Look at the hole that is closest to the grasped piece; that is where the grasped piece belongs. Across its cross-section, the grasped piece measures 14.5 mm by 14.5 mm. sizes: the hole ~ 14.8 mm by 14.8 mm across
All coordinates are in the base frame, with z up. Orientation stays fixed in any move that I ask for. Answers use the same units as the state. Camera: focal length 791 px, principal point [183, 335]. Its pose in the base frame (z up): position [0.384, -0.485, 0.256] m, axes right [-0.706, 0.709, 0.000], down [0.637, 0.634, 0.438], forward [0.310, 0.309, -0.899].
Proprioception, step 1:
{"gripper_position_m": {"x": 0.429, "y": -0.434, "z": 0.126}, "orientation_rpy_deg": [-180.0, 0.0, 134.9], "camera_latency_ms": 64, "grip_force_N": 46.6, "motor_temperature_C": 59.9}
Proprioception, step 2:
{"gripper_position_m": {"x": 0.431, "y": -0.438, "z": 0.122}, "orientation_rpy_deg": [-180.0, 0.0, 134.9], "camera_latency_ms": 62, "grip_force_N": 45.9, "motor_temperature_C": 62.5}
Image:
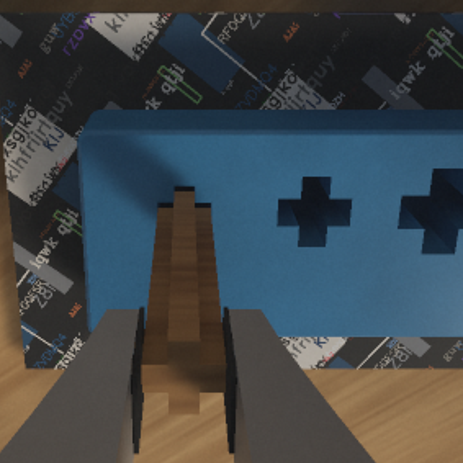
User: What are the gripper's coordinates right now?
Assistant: {"x": 0.431, "y": -0.438, "z": 0.122}
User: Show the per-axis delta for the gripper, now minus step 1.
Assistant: {"x": 0.002, "y": -0.004, "z": -0.004}
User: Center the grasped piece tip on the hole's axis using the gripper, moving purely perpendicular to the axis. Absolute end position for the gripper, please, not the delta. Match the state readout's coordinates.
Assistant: {"x": 0.431, "y": -0.438, "z": 0.122}
